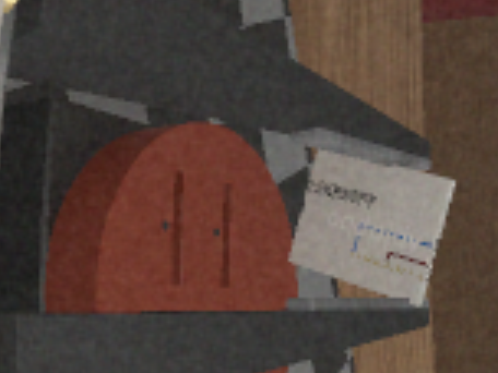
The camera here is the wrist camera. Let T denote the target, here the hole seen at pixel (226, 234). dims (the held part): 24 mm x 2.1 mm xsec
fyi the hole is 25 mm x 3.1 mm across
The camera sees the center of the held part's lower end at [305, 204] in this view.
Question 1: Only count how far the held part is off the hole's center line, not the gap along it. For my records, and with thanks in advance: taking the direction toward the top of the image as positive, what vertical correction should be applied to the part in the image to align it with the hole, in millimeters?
-5.5 mm

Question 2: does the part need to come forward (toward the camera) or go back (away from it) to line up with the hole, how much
back, 15.0 mm

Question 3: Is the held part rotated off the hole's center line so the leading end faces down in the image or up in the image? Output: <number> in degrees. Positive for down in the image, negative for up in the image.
-15

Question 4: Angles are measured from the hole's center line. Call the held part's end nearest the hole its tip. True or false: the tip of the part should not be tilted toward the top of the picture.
True

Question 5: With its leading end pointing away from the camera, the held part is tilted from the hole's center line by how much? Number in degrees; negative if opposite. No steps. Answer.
11

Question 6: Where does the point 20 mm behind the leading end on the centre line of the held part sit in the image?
[383, 227]

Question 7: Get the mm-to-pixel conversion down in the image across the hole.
4.2

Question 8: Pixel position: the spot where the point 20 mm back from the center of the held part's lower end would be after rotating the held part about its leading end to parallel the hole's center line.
[394, 200]

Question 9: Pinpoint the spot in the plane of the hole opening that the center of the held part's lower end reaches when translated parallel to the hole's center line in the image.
[188, 212]
